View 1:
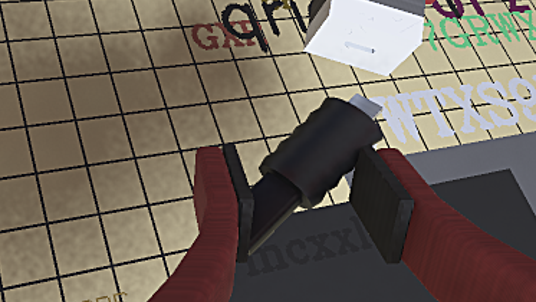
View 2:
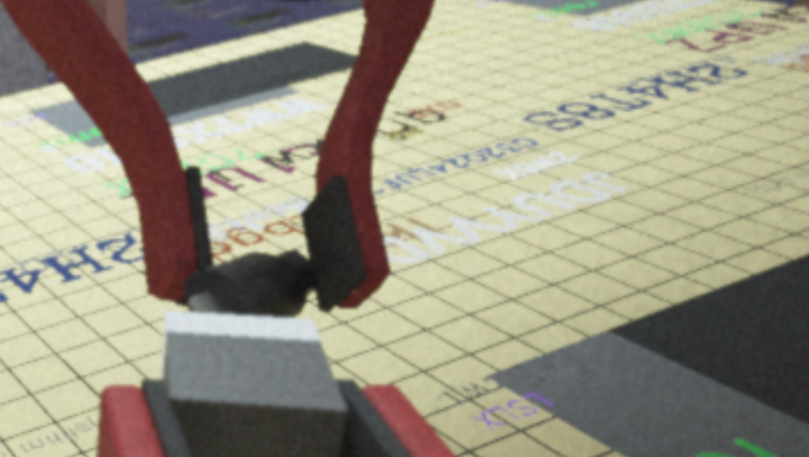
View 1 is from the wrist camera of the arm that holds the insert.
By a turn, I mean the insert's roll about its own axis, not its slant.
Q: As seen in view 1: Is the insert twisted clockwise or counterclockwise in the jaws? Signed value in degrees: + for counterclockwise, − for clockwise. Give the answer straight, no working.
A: 24.8
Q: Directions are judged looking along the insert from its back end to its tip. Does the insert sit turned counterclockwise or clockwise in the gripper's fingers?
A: counterclockwise
